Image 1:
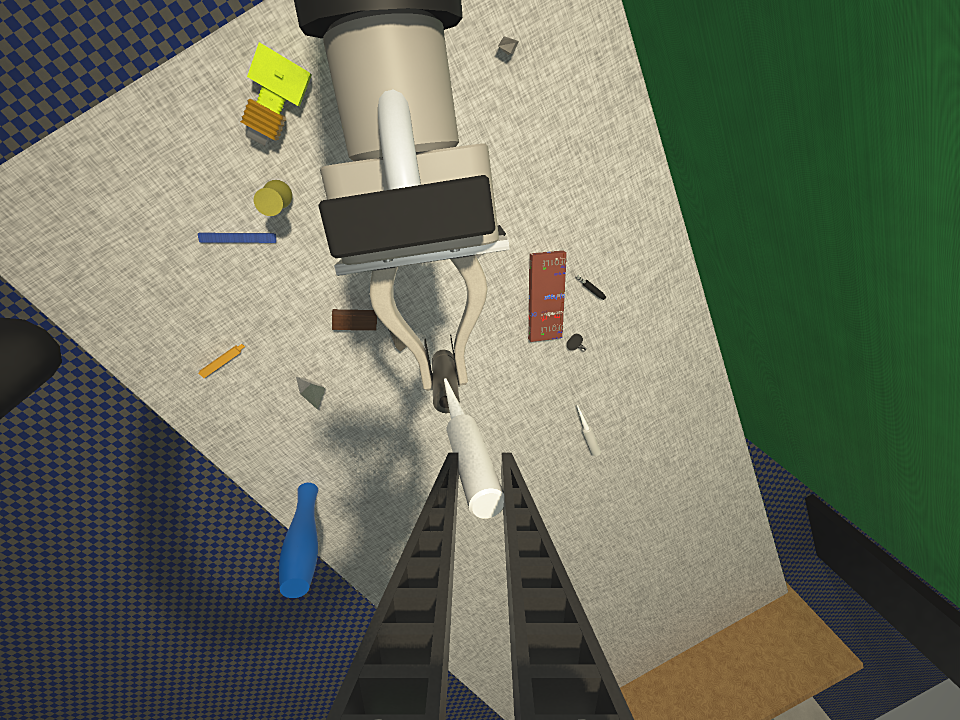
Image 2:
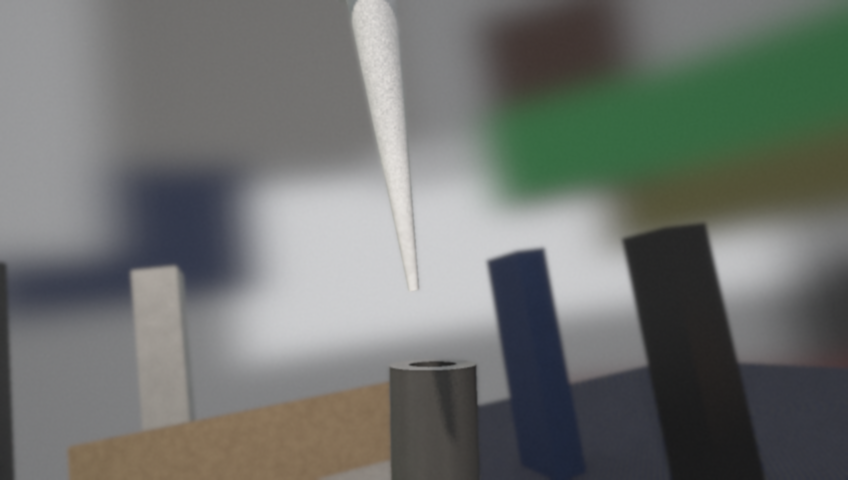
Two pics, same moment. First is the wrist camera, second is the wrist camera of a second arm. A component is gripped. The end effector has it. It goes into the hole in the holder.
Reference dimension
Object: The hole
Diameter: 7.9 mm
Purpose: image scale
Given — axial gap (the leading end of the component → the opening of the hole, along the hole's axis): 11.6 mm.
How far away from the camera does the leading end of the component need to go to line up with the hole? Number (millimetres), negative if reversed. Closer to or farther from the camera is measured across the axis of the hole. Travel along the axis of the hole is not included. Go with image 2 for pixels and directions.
19.6
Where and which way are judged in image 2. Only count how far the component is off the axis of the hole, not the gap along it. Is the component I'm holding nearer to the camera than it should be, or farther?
It's nearer than it should be.
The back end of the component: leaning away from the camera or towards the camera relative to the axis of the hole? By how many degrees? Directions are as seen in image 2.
away, 0.7°
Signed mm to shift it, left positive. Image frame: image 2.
-2.4 mm
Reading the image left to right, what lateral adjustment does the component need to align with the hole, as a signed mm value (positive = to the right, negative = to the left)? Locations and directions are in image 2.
+2.4 mm
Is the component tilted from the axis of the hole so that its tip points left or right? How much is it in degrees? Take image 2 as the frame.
right, 7.0°
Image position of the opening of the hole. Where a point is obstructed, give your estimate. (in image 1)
(446, 401)
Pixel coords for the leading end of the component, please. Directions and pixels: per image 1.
(445, 379)
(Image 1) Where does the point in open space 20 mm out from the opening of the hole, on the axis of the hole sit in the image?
(447, 422)
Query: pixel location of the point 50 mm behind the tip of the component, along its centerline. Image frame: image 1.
(464, 436)
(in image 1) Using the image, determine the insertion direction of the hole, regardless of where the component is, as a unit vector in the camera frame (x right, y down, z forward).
[-0.10, -0.44, 0.89]
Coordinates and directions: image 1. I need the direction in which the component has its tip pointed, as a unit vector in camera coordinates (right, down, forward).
[-0.22, -0.42, 0.88]
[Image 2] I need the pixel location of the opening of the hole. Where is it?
(432, 364)
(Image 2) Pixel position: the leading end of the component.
(414, 291)
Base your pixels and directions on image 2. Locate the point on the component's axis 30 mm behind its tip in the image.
(382, 70)
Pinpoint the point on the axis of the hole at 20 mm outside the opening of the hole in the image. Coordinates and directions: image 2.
(429, 242)
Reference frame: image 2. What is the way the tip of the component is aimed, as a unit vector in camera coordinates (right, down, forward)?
[0.15, 0.98, -0.13]
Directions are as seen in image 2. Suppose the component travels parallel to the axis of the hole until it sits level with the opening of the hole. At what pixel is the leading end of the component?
(415, 384)
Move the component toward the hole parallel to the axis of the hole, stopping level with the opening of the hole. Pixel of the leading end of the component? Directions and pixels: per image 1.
(444, 369)
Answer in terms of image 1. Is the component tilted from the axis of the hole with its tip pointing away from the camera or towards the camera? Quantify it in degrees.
away, 0.1°
